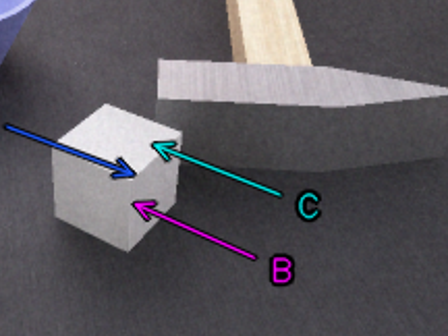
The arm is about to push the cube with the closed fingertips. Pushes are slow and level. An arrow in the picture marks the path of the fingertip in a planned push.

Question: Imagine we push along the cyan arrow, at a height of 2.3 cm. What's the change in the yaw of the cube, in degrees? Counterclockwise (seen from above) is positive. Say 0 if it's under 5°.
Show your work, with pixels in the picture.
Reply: The push goes from (280, 194) to (155, 145).
In the picture, it goes mostly left.
The center of mass is at (116, 176). Projected to the push's height, it's at (117, 156).
The push's line passes above the center of mass.
Pushing left, above the center of mass, turns it counterclockwise.
Answer: 37
